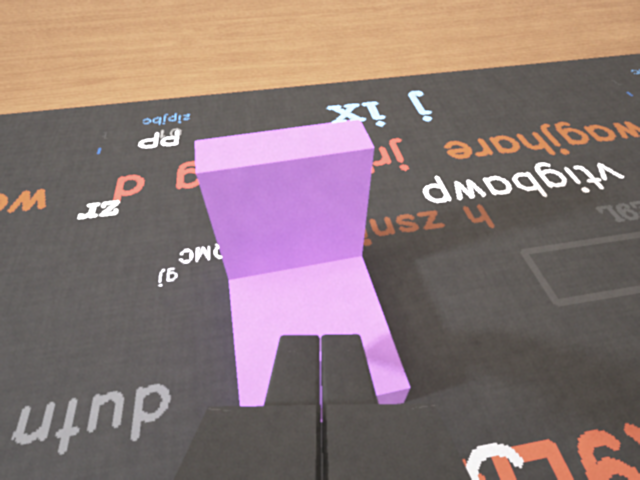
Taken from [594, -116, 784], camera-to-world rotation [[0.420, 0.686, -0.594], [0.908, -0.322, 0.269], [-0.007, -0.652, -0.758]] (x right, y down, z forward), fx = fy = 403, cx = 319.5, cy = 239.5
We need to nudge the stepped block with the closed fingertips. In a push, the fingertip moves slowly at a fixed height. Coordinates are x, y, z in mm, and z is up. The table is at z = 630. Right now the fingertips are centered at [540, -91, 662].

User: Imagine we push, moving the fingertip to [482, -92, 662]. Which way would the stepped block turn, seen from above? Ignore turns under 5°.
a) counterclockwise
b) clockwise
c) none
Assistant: b
